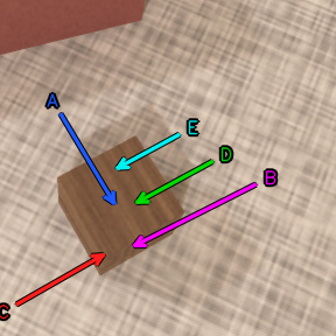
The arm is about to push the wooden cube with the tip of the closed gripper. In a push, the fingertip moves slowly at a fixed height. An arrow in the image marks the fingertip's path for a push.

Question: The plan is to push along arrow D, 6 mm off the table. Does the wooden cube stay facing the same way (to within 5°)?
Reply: Yes
